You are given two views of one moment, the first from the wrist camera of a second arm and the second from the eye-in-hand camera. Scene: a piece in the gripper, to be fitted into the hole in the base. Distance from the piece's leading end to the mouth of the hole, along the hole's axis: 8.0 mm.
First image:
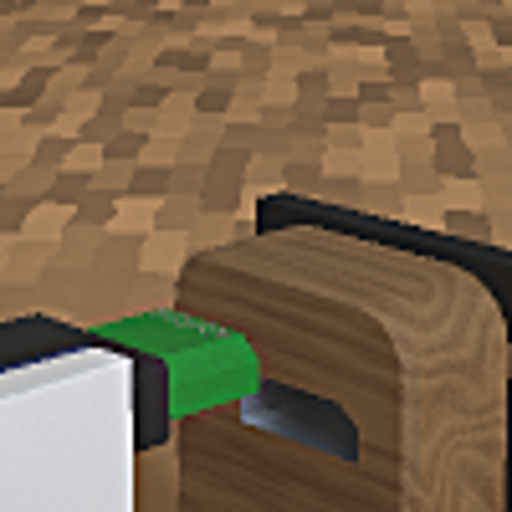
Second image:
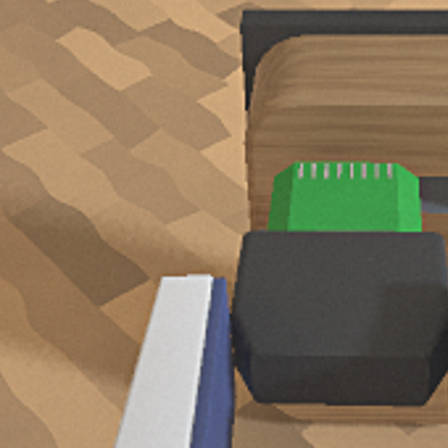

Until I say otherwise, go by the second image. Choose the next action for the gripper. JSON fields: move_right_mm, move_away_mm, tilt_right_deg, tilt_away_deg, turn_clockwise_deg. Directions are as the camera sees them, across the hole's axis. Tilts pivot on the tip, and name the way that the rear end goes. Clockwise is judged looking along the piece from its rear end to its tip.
{"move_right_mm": 9.5, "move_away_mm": 9.6, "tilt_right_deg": 0, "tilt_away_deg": 0, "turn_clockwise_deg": 0}
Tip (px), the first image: [204, 345]
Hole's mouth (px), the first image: [297, 415]
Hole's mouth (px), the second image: [405, 194]
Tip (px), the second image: [345, 179]
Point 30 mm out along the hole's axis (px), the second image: [413, 335]
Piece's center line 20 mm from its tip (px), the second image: [343, 273]
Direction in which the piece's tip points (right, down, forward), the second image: [0.05, -0.48, 0.87]
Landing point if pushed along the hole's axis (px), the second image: [346, 148]
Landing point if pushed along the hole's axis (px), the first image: [247, 332]
